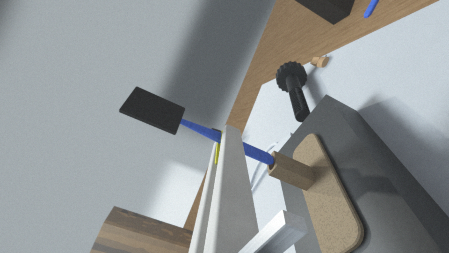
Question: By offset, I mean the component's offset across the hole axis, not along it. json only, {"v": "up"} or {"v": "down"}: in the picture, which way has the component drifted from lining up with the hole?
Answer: {"v": "up"}
